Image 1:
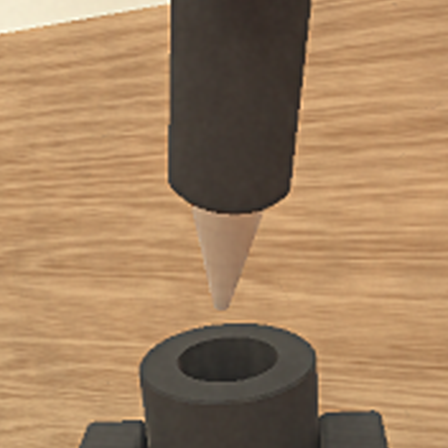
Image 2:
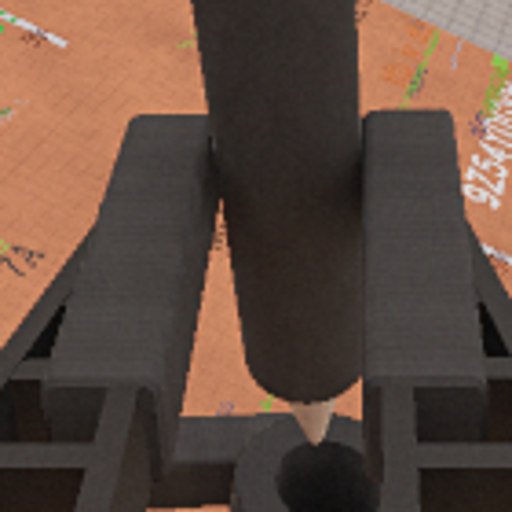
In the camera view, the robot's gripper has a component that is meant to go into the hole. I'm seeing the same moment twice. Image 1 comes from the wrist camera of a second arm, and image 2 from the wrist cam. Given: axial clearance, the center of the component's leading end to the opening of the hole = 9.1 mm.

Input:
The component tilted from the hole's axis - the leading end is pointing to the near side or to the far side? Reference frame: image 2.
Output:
far side
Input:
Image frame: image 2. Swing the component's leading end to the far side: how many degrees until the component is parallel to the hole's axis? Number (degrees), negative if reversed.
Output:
-12.0
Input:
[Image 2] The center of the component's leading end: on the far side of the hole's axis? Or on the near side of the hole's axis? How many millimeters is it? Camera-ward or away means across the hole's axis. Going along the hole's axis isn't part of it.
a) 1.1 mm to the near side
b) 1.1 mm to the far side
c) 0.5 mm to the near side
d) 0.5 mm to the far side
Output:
a
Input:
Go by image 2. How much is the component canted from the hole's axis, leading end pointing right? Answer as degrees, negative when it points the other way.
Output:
8.6
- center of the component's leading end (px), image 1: [221, 306]
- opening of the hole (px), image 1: [227, 358]
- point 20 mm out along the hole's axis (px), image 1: [216, 218]
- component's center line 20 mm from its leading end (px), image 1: [230, 166]
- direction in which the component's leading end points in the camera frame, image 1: [-0.07, 0.78, 0.63]
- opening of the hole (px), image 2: [329, 483]
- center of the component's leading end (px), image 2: [315, 435]
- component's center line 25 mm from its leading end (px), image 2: [303, 313]
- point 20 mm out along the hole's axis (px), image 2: [351, 371]
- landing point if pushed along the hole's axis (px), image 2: [306, 485]
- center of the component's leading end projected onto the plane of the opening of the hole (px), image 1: [226, 368]
